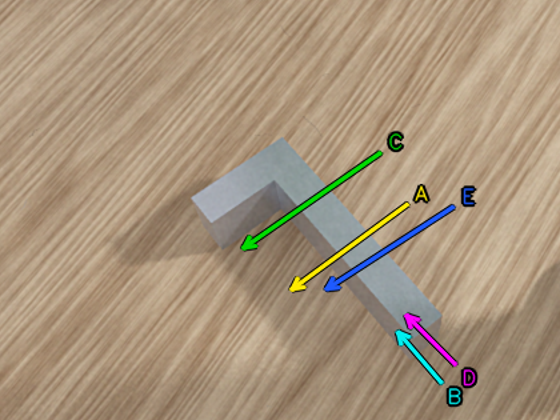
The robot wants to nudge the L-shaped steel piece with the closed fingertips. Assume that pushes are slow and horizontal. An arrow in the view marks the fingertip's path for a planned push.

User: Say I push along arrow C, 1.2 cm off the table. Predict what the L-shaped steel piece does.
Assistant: It slides, and turns counterclockwise by about 45° (seen from above).
